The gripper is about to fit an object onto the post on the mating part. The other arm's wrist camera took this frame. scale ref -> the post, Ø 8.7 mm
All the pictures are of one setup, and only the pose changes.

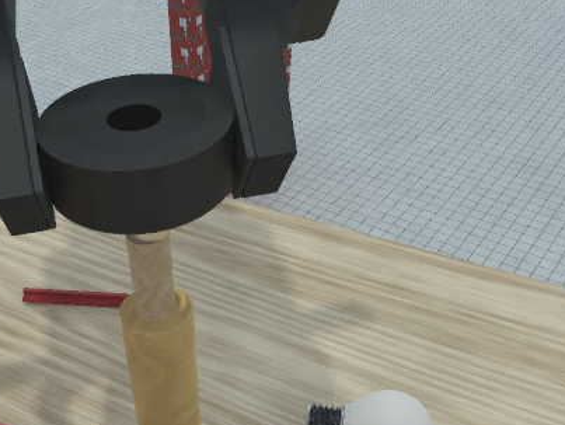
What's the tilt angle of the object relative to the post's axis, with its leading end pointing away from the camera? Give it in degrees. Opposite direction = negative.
0
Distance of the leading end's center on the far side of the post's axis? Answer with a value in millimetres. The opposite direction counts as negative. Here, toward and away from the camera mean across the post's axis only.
0.0
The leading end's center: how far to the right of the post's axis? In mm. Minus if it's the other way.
0.0
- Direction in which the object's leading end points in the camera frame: [0.08, 0.70, 0.71]

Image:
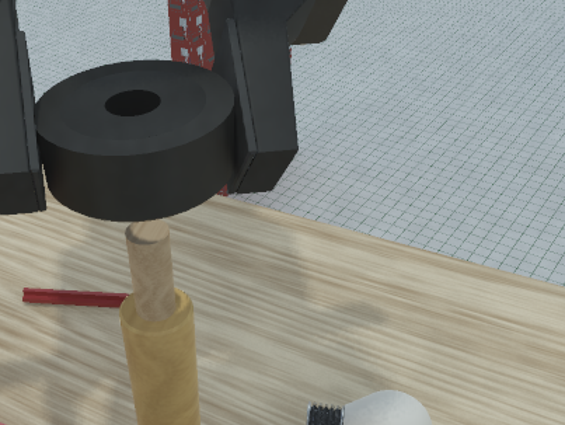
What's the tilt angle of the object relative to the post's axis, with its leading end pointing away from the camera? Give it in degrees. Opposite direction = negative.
0
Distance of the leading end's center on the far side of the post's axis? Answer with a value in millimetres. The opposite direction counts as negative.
-0.3
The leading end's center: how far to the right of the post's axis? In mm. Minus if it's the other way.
0.0
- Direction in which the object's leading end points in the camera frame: [0.08, 0.70, 0.71]

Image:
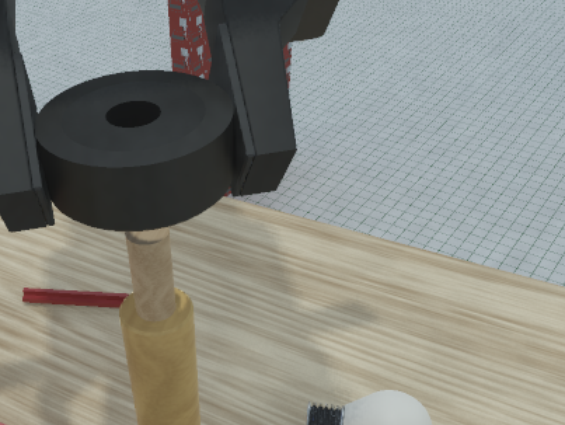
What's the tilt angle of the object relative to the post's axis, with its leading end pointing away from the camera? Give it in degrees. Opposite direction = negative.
0
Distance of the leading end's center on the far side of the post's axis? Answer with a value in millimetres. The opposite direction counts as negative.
-0.1
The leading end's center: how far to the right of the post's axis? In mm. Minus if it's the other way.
-0.1
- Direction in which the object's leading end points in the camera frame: [0.08, 0.70, 0.71]

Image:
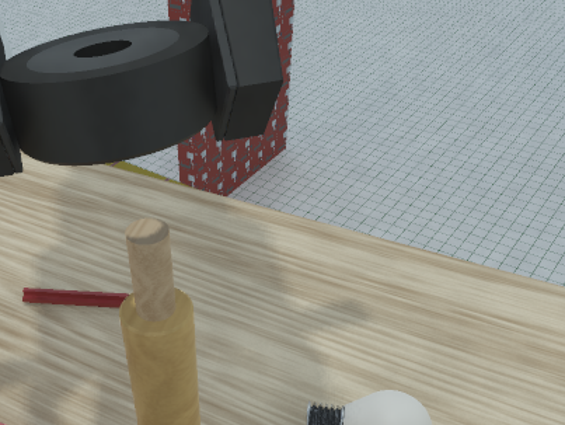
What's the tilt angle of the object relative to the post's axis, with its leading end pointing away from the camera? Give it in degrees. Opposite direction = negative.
-10
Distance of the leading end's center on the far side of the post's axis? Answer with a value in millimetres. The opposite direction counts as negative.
-1.4
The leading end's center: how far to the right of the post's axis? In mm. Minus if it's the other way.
-2.9
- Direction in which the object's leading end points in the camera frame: [0.16, 0.80, 0.57]

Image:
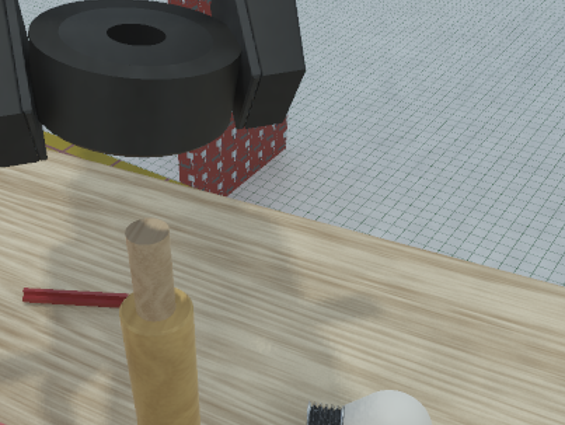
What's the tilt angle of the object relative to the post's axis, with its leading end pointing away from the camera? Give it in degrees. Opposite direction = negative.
-1
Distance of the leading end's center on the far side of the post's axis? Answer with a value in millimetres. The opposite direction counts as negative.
+1.8
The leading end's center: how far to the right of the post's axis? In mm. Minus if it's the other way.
-0.1
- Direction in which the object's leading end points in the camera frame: [-0.08, 0.72, 0.69]

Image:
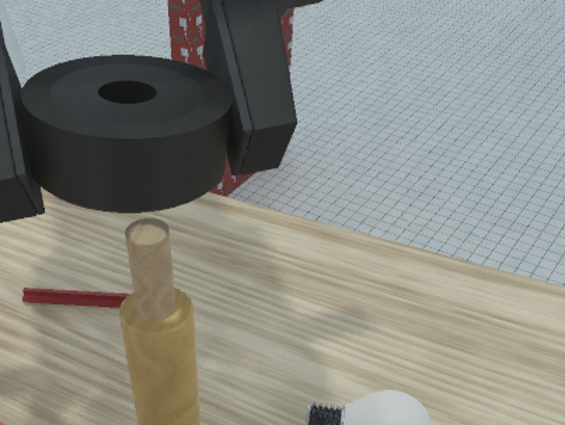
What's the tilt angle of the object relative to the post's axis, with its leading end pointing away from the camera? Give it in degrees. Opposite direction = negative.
-3
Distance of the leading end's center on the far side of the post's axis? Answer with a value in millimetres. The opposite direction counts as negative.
-3.7
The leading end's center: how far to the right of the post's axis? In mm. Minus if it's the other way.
-2.1
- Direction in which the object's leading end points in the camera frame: [-0.03, 0.75, 0.66]

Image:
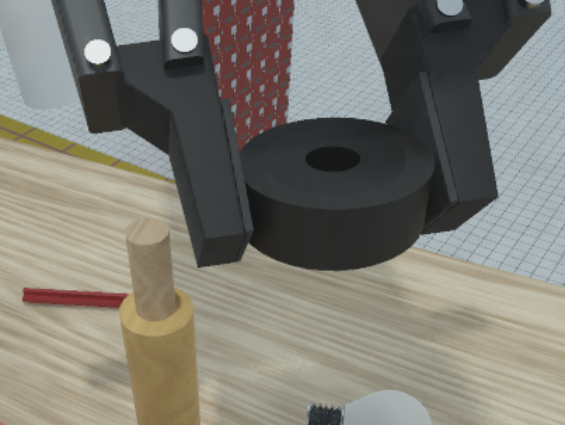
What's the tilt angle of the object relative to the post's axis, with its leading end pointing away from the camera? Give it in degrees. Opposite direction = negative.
-3
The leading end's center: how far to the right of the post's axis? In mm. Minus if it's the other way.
+34.5
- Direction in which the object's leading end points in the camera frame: [0.10, 0.74, 0.66]
